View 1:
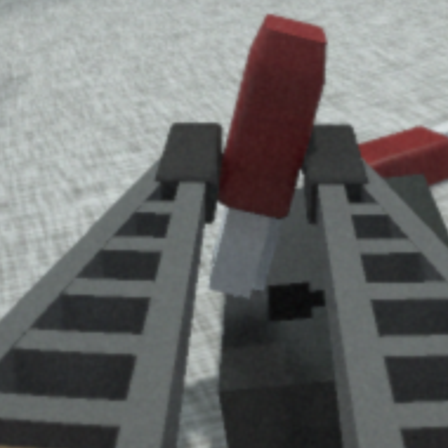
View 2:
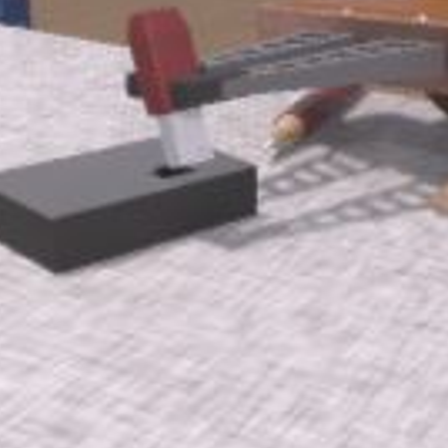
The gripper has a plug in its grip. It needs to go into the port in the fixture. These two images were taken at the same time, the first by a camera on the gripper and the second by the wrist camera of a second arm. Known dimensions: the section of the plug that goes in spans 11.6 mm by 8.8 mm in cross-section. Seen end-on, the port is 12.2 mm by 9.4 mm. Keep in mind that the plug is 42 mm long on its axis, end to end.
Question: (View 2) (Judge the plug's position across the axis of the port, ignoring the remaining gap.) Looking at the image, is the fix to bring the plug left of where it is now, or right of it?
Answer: The fix is to bring it left.
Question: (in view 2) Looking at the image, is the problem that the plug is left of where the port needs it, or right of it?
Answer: It's right of it.
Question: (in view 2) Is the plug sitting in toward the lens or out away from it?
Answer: in
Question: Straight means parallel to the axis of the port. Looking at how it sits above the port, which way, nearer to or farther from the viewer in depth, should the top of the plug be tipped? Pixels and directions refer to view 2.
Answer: Toward the viewer
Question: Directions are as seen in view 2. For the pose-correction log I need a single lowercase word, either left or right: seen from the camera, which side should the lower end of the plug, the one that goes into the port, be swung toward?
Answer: left
